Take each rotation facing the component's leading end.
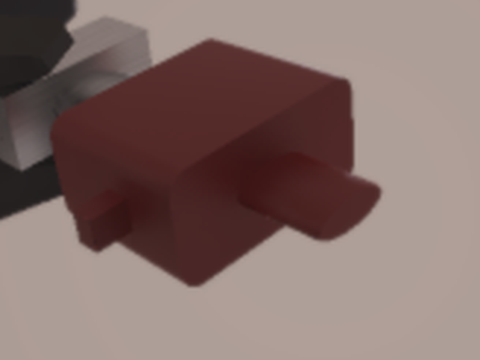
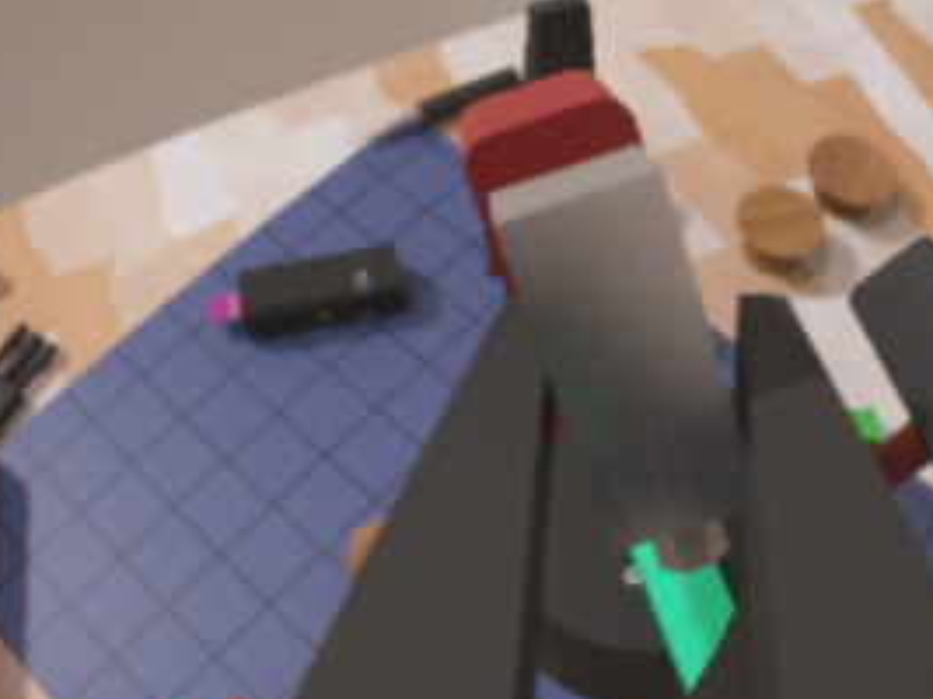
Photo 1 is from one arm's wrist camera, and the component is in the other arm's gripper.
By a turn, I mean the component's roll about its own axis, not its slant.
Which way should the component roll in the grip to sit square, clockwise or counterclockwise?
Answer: Counterclockwise
